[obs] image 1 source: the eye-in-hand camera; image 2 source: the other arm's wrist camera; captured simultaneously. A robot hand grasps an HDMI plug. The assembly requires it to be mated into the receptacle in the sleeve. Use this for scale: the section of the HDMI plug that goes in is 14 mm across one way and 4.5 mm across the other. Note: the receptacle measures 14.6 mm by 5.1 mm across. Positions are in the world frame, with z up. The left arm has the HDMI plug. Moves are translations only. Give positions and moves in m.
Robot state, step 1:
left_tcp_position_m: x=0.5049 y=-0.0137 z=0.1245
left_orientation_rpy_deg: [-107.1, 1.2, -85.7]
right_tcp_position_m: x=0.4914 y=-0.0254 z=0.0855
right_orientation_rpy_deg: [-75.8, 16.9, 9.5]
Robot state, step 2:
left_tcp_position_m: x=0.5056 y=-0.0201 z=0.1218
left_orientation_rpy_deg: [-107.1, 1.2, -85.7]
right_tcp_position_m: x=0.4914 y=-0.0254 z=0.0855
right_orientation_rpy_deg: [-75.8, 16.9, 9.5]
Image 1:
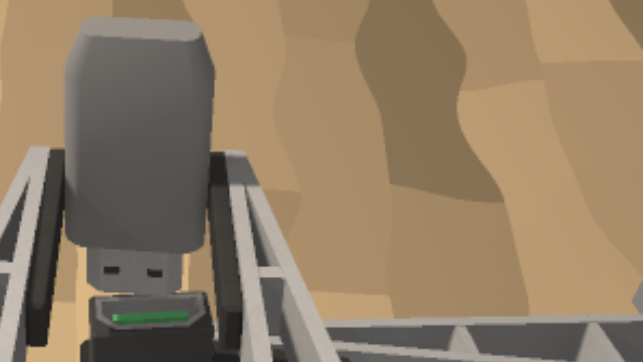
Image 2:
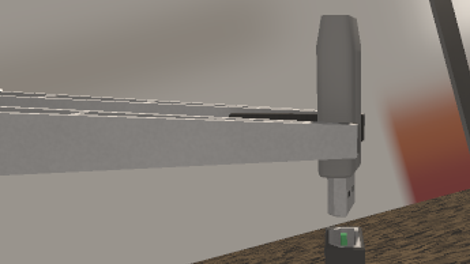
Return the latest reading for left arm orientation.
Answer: [-107.1, 1.2, -85.7]
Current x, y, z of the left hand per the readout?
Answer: x=0.5056 y=-0.0201 z=0.1218
